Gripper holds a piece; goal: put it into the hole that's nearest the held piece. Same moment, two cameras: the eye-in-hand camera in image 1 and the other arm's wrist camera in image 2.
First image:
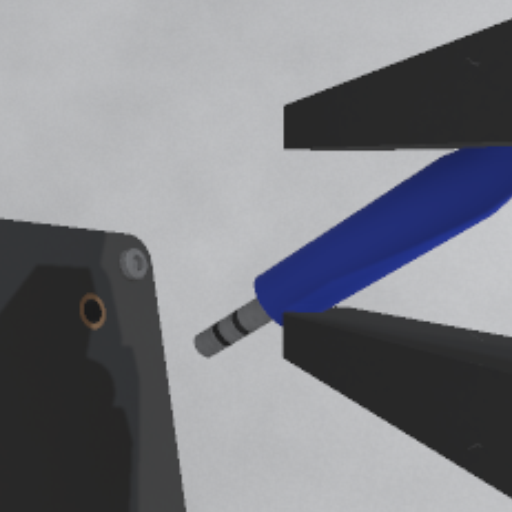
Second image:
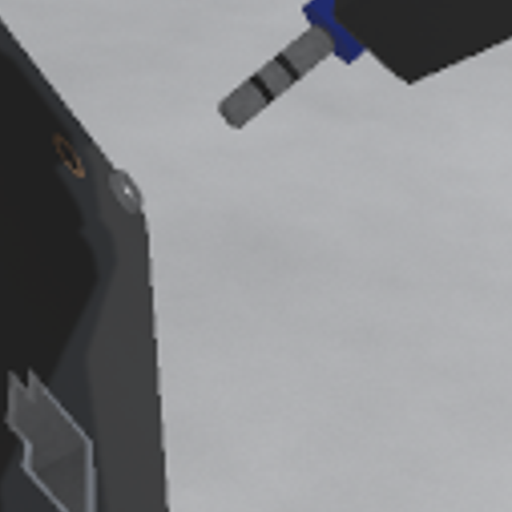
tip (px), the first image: (200, 347)
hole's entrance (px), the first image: (92, 311)
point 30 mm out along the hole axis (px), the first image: (249, 277)
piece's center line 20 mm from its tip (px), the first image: (312, 279)
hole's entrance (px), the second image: (68, 156)
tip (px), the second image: (226, 118)
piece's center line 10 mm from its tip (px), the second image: (298, 58)
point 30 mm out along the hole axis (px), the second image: (298, 6)
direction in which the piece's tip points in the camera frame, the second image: [-0.78, 0.62, -0.12]
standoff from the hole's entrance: 17.8 mm
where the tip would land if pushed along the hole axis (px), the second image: (85, 208)
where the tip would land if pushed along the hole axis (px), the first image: (112, 360)
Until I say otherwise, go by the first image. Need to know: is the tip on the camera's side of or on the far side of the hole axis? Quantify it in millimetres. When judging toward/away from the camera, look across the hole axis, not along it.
2.3 mm to the far side
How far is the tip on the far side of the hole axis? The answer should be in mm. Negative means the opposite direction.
2.3
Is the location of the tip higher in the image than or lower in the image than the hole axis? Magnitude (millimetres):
8.0 mm lower
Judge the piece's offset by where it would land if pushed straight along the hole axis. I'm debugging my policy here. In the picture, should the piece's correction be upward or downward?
Upward
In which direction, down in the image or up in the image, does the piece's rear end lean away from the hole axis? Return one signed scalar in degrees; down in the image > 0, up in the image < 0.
-18
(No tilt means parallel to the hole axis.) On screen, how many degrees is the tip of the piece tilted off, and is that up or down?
18°, down
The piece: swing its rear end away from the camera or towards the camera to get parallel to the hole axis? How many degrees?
2° towards
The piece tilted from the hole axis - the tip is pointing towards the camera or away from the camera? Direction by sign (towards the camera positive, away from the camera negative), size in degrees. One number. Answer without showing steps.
2
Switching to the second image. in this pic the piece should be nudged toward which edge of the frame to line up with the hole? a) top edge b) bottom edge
a
